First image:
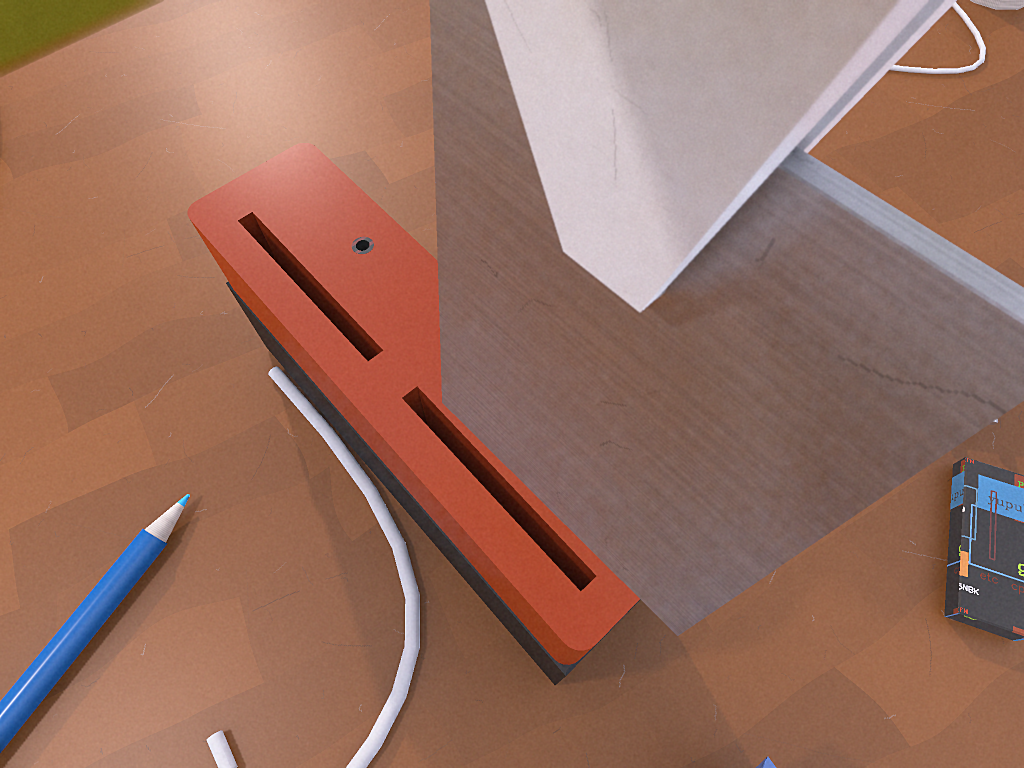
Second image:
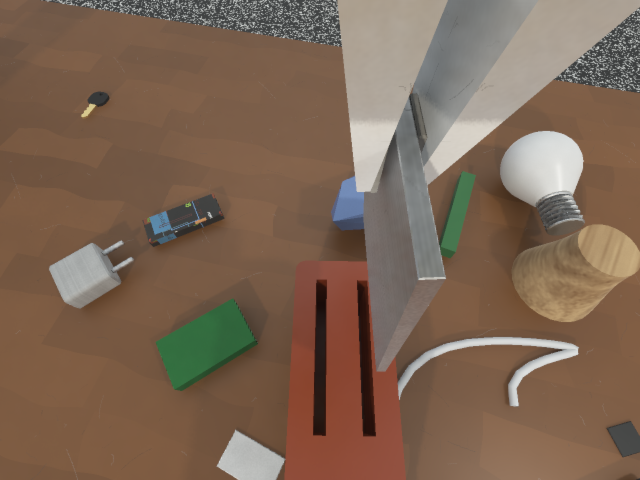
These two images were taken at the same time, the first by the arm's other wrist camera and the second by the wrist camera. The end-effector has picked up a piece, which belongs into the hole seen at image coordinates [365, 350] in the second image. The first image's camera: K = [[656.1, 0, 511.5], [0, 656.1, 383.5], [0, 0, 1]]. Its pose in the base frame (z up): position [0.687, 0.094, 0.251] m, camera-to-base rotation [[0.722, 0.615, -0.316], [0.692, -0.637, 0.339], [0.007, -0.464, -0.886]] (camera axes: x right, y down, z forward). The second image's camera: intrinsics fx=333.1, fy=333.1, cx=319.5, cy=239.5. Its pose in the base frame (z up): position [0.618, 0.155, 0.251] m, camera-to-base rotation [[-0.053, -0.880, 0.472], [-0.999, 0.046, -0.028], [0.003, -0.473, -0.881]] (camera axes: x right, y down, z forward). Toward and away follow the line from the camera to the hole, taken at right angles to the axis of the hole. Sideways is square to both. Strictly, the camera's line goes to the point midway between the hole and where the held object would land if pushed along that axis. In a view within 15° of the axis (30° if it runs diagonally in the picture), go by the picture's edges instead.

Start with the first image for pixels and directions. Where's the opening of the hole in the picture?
[492, 481]

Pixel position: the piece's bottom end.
[555, 504]

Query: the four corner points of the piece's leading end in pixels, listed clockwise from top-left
[442, 403], [453, 394], [688, 623], [677, 636]

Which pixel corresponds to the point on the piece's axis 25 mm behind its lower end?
[574, 452]

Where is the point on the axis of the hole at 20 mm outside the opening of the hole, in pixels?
[491, 452]

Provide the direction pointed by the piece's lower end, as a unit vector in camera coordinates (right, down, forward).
[-0.07, 0.52, 0.85]

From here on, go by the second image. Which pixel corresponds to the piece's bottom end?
[373, 285]

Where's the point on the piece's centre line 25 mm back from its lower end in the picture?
[376, 260]

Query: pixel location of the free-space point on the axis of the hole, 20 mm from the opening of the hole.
[371, 341]

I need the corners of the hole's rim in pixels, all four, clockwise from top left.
[356, 280], [367, 280], [375, 436], [362, 436]

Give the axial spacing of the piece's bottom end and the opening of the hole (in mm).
30.6

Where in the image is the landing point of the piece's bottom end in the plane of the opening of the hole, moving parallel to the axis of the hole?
[364, 306]

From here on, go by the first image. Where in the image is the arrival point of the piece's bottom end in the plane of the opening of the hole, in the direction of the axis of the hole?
[547, 541]

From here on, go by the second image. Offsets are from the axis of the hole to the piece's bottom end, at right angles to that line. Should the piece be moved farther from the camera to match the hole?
No

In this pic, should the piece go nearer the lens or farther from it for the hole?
Nearer

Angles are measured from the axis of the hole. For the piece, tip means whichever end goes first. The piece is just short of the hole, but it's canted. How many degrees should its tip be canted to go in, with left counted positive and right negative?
+5°

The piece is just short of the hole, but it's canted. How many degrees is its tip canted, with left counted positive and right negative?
-5°

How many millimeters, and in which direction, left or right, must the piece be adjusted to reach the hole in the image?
9.7 mm, right

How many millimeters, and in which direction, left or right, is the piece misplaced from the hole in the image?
9.7 mm, left

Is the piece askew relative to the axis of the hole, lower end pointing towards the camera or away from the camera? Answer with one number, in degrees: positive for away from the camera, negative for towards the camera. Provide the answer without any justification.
3

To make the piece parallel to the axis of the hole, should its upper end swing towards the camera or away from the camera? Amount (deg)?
3° away

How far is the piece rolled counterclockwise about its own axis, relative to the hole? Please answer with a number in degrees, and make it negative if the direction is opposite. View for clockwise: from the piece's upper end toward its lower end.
1

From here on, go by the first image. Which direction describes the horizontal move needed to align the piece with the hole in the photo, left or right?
Left

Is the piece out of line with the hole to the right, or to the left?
right
